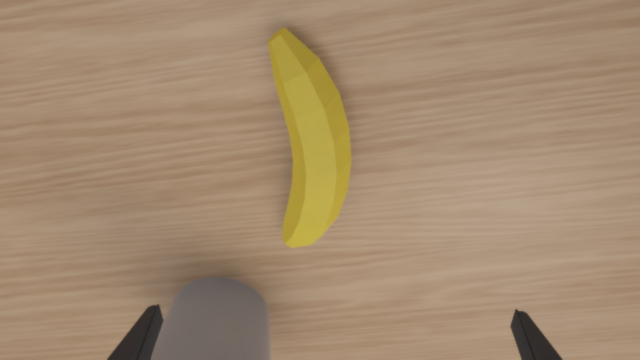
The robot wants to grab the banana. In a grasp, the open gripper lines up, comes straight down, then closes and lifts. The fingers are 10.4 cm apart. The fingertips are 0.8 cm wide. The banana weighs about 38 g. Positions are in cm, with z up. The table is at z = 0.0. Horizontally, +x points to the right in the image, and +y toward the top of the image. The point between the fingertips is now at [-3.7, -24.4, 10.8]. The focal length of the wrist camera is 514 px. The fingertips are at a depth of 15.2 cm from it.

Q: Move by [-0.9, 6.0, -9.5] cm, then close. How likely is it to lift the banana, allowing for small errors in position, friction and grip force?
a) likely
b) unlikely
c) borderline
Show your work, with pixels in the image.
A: Open fingertips: [179, 12] and [451, 12]
Their height above the table: 1.2 cm
Way in: clear.
Between the pads: nothing. They close 1.1 cm to the side of it.
Answer: b

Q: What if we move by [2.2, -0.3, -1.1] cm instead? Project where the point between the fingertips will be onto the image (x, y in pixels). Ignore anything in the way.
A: [404, 296]

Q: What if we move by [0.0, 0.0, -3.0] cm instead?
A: [335, 246]
